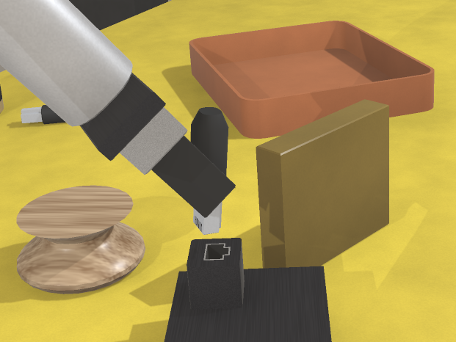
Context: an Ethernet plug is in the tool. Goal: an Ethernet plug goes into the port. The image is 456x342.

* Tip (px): (205, 227)
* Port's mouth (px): (214, 251)
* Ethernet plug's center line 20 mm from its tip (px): (207, 181)
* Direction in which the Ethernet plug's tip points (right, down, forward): [-0.05, 0.95, 0.32]
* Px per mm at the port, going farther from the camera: 1.2
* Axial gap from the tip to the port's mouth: 10.3 mm
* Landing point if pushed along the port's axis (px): (207, 250)
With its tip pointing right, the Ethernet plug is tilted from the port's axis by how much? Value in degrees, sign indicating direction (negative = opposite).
-6
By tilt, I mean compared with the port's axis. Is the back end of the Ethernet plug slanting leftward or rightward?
It slants rightward.
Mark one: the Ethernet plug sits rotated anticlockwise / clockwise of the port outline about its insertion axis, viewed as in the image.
anticlockwise
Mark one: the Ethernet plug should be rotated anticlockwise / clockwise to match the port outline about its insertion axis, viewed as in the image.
clockwise
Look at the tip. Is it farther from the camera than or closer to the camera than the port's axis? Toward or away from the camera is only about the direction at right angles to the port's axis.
Farther
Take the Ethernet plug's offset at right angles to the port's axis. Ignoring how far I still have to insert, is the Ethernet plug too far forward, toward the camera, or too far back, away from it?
It's too far back.
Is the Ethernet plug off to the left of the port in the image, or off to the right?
It's off to the left.
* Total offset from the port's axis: 3.2 mm
